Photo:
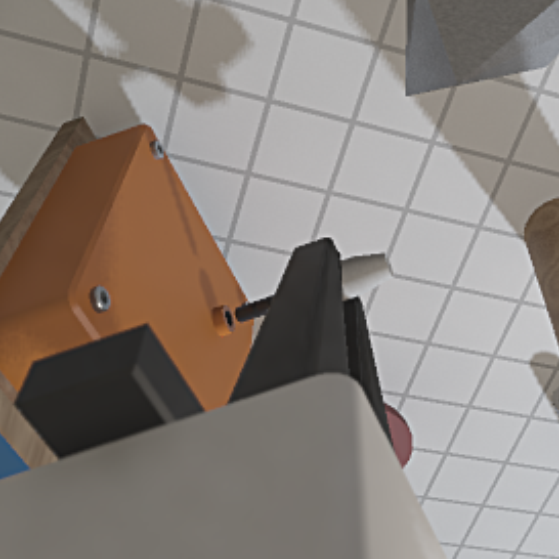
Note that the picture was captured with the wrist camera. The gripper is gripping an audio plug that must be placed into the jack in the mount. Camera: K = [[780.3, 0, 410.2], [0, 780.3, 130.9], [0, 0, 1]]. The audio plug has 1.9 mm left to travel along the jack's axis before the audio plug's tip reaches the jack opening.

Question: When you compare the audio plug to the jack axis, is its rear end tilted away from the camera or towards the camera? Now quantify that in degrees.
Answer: 0°
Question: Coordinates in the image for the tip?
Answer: [237, 315]
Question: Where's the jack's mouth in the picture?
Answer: [228, 318]
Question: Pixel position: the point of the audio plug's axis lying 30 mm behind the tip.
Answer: [367, 272]
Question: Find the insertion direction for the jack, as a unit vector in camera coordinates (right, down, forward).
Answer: [-0.94, 0.32, 0.05]
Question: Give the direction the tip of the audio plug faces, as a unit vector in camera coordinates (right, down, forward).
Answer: [-0.94, 0.32, 0.05]
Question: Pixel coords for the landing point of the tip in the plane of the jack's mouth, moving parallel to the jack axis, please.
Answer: [228, 318]
